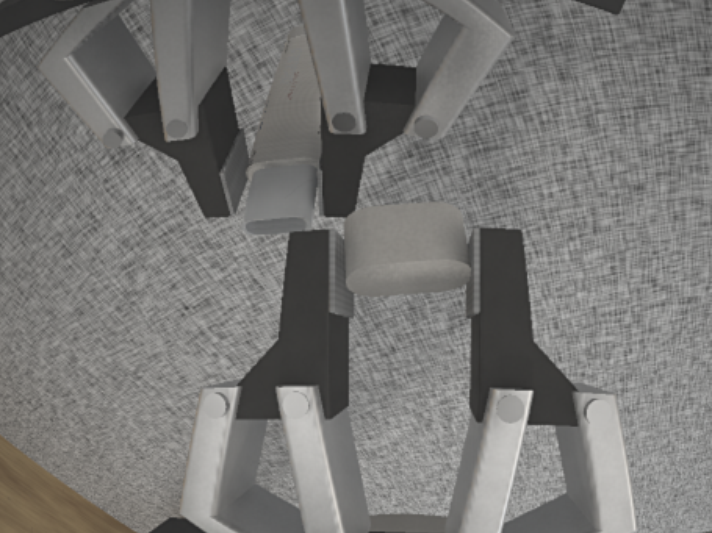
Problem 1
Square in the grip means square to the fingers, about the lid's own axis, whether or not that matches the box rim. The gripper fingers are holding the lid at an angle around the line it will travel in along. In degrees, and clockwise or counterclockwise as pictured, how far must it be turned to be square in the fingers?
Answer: 3 degrees, counterclockwise
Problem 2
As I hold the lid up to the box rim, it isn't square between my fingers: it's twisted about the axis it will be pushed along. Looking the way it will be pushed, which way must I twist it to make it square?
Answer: Counterclockwise
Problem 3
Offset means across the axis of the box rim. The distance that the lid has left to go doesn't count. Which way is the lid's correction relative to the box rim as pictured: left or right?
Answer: Left
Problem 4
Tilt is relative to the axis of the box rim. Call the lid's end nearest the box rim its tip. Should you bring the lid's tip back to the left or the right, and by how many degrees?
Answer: The right, 6°
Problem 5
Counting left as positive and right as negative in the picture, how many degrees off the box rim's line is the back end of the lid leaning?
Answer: -6°
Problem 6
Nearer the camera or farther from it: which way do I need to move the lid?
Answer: Farther from it.
